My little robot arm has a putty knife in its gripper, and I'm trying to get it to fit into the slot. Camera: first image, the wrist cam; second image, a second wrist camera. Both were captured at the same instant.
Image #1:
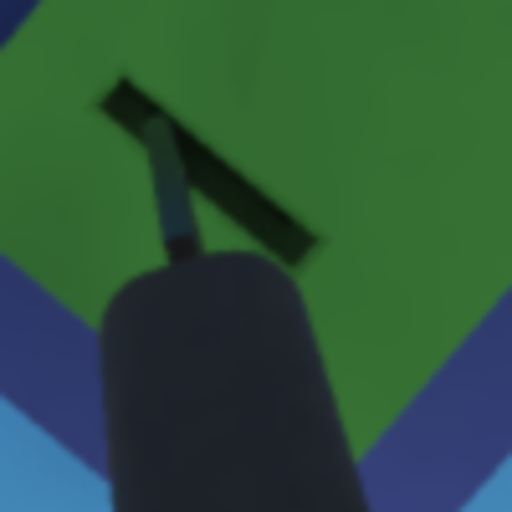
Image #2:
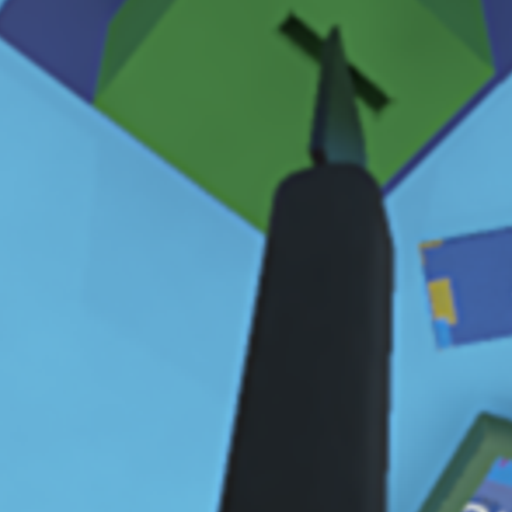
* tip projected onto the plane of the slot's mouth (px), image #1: (187, 202)

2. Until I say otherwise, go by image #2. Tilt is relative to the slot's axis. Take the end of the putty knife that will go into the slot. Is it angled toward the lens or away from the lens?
Away from the lens

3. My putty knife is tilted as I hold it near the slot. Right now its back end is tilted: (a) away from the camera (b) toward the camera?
b
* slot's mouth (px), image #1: (208, 174)

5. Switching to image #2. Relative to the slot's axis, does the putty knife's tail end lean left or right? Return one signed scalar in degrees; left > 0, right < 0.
3.4

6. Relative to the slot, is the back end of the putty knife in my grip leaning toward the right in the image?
No
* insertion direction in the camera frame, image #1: [-0.01, -0.18, 0.98]
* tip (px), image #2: (348, 83)

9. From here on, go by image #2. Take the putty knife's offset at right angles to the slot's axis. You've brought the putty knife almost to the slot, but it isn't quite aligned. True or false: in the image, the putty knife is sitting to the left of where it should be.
False
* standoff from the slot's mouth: 8.7 mm

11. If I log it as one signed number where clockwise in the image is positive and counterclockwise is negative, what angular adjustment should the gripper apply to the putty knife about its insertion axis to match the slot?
-34.6°

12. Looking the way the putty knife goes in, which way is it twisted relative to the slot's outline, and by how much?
Clockwise, 34.6°
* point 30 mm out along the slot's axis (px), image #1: (202, 232)
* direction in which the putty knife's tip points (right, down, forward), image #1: [-0.07, -0.28, 0.96]

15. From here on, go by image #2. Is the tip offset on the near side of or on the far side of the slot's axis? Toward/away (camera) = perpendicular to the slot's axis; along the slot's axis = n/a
near side

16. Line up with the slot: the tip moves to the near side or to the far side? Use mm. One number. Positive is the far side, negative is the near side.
2.0
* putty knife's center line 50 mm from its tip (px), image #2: (331, 262)
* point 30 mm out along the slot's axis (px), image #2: (339, 180)
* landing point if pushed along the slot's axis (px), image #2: (347, 53)
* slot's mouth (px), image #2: (336, 67)
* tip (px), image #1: (185, 218)

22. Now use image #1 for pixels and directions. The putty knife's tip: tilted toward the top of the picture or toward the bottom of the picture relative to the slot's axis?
up

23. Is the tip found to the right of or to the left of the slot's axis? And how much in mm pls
left, 1.6 mm

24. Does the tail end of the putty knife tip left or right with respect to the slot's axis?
right

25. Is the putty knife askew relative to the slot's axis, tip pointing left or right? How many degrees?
left, 3.7°
